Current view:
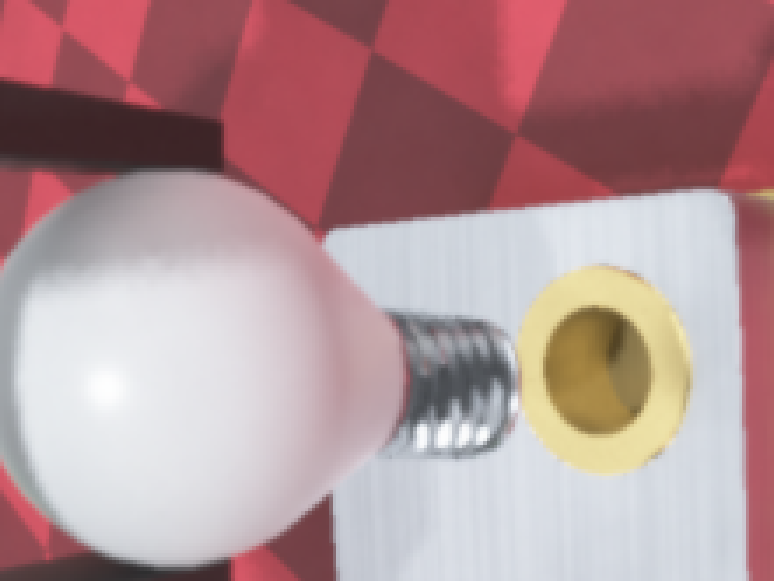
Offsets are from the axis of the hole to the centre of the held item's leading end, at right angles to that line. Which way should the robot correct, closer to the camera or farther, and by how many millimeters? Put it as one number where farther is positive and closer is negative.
+3.1 mm
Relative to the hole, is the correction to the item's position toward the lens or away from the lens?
Away from the lens
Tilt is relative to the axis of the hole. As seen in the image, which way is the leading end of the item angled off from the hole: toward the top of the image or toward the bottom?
bottom
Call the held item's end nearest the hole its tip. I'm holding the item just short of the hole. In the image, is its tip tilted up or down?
Down
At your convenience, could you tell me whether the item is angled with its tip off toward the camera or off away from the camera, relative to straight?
Toward
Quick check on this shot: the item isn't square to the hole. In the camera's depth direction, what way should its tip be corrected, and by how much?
Away from the camera, 10°
